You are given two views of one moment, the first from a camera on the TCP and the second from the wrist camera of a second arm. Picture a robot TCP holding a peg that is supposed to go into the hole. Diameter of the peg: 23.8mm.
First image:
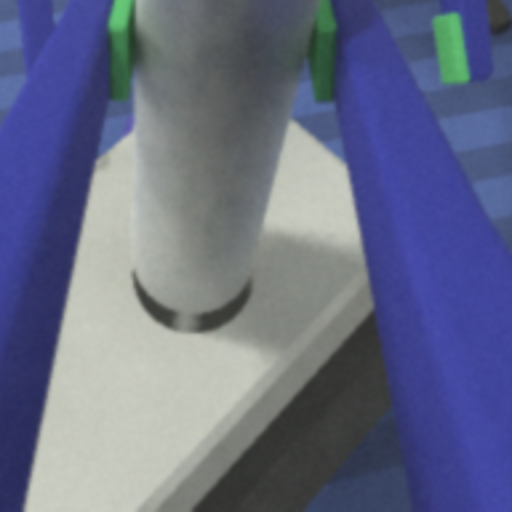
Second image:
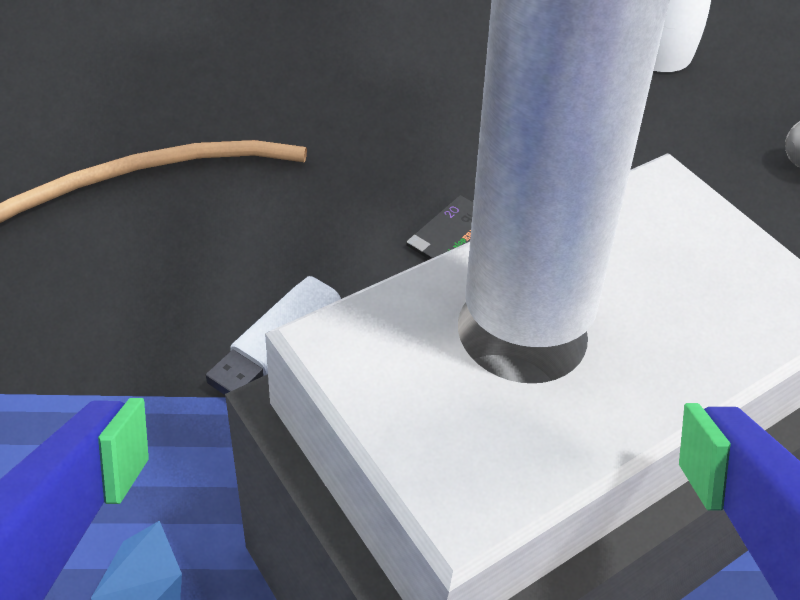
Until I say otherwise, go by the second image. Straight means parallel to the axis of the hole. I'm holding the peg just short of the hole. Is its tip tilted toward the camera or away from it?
Toward the camera.
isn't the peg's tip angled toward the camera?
yes
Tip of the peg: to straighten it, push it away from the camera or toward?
Away
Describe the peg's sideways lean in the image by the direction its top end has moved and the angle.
Left, 4°
